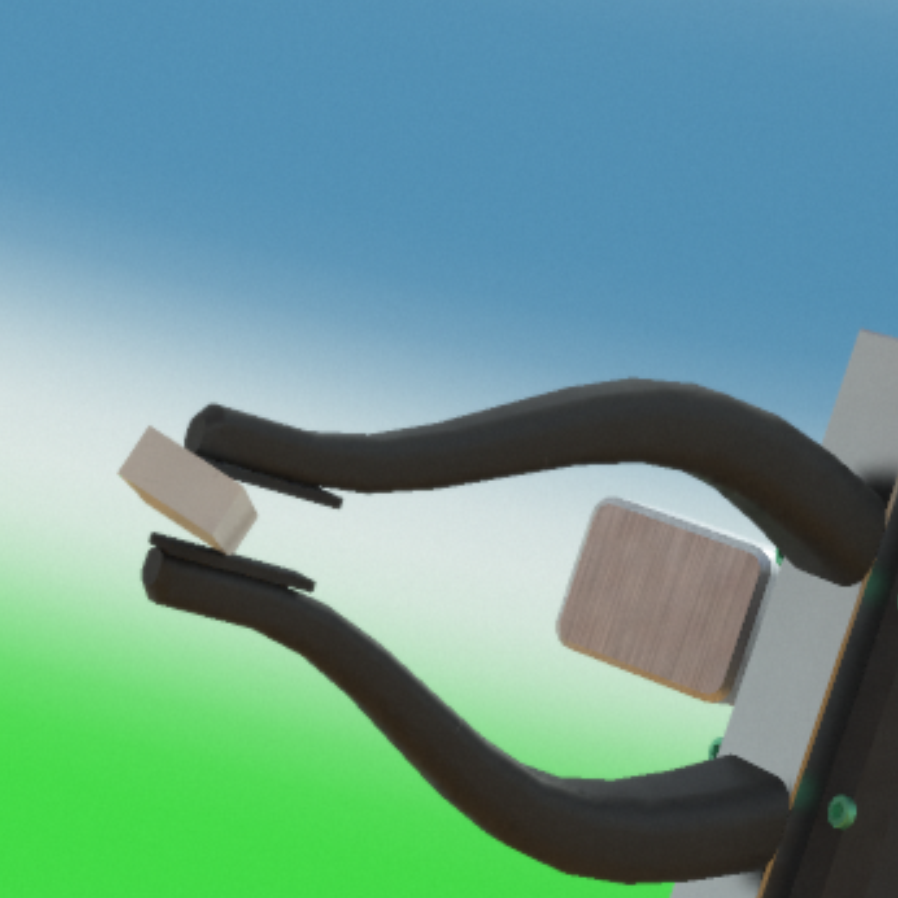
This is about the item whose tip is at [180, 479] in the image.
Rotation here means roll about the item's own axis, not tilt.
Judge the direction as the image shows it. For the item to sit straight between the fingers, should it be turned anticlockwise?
yes
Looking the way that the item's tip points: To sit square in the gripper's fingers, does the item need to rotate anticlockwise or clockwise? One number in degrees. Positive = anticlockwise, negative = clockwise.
-15
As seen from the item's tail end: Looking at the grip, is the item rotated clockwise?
no
